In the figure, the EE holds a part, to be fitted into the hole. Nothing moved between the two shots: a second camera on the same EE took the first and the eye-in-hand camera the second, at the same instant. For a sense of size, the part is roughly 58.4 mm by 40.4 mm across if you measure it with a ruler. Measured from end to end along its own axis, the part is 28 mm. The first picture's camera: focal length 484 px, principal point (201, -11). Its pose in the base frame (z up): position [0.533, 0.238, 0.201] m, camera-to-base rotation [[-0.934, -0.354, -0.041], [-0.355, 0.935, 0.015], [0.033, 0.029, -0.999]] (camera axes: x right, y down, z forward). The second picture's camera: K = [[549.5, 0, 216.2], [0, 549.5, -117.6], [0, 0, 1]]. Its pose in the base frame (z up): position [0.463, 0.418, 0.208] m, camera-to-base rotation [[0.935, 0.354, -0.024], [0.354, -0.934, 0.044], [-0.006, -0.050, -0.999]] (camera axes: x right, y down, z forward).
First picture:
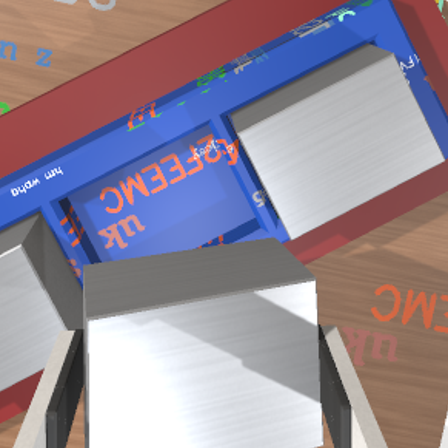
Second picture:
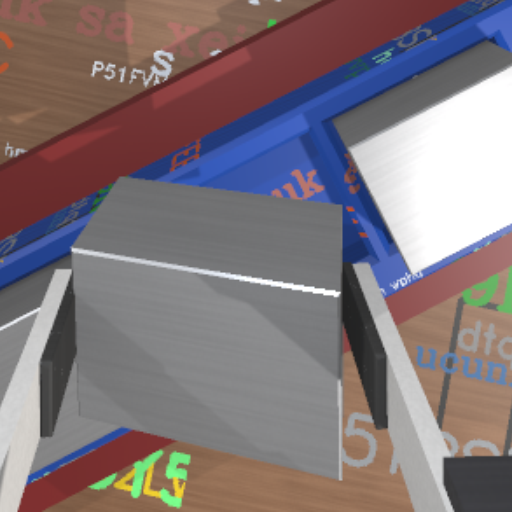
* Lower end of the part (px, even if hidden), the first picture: (185, 321)
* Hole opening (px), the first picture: (160, 217)
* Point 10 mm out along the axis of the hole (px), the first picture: (158, 232)
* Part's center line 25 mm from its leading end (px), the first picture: (208, 378)
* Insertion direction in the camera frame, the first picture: [-0.03, -0.03, 1.00]
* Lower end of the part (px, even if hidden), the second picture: (227, 262)
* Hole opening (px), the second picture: (254, 240)
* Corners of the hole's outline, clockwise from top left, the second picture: (138, 222), (309, 134), (371, 258), (199, 348)
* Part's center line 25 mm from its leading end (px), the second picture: (202, 349)
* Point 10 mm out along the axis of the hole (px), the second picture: (257, 260)
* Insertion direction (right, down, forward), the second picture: [0.01, 0.05, 1.00]
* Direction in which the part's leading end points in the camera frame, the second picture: [0.24, -0.08, 0.97]
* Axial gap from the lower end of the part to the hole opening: 33.8 mm
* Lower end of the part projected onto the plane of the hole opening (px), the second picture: (226, 195)
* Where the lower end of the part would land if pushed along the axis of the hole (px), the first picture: (185, 255)
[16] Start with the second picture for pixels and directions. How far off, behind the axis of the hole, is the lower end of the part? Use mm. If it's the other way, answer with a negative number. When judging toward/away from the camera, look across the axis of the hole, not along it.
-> -14.6
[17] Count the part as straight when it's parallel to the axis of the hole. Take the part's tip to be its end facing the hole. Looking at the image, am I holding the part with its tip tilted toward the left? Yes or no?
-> No
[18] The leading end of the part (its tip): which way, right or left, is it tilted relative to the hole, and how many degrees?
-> Right, 13.8°
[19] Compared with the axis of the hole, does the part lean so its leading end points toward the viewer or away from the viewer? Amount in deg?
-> Toward, 6.5°
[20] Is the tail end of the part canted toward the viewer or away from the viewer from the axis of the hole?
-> Away
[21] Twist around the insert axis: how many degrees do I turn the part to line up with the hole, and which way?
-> 26.2°, counterclockwise
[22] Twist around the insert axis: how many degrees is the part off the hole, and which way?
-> 26.2°, clockwise
